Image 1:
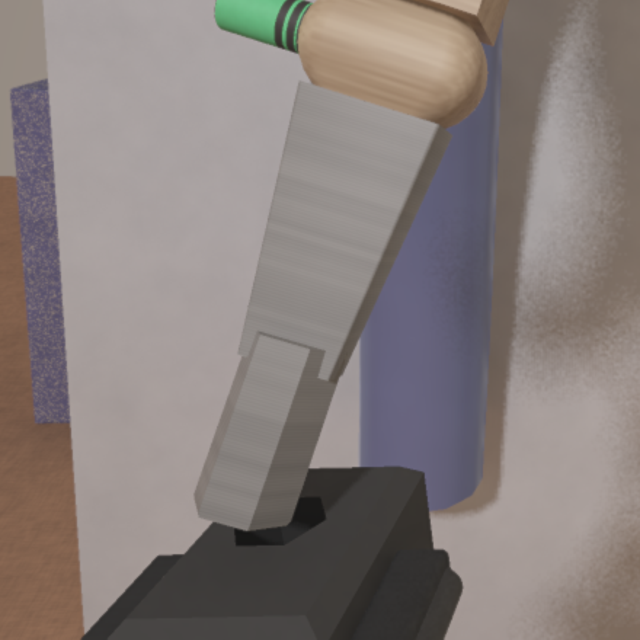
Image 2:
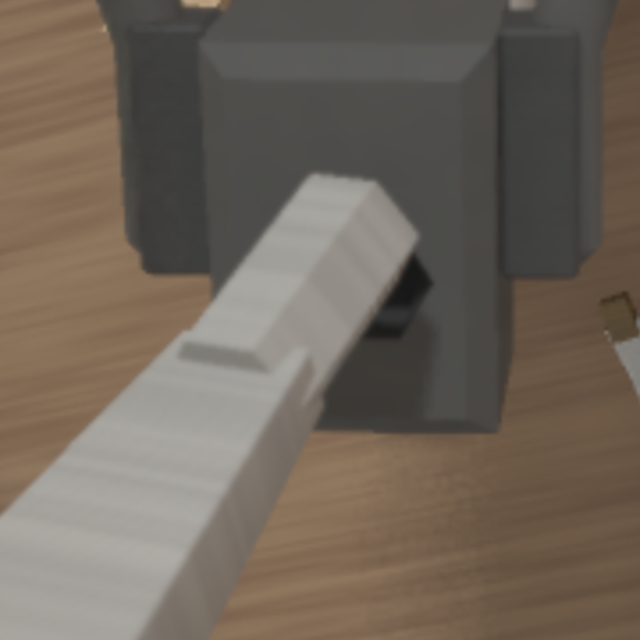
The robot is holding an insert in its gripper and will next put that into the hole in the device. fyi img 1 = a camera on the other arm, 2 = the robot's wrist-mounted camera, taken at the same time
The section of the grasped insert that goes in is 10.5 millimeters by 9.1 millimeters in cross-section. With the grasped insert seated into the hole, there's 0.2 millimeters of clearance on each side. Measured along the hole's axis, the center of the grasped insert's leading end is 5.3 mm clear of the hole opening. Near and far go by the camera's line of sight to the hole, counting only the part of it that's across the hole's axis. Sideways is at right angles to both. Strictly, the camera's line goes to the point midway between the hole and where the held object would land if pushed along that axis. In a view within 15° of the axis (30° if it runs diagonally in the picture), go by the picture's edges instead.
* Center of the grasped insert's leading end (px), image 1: x=240, y=512
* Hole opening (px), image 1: x=279, y=520
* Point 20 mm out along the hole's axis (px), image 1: x=251, y=361
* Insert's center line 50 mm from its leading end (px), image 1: x=390, y=75
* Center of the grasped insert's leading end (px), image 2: x=356, y=225
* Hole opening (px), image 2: x=363, y=282
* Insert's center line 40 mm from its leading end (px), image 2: x=71, y=621
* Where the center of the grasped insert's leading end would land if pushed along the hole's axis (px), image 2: x=366, y=203
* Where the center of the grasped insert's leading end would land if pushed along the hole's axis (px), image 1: x=248, y=555

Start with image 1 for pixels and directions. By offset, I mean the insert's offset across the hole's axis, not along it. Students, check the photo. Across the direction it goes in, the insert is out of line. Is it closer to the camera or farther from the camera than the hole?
Closer

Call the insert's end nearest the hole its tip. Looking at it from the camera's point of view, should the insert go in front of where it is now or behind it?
behind

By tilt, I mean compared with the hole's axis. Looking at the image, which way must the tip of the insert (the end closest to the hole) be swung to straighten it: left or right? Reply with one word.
right

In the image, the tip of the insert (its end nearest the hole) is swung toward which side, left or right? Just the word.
left

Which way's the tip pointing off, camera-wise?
Toward the camera.

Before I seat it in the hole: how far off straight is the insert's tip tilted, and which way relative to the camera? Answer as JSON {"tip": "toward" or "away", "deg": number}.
{"tip": "toward", "deg": 8}

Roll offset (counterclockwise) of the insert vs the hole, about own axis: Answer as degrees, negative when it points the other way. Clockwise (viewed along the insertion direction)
3
